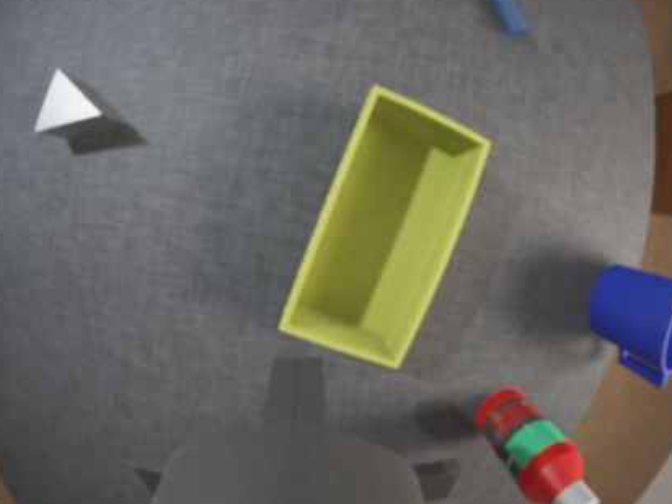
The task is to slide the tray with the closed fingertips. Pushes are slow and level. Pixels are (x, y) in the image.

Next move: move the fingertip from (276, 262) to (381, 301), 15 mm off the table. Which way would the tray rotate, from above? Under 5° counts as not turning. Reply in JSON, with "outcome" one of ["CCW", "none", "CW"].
{"outcome": "CCW"}
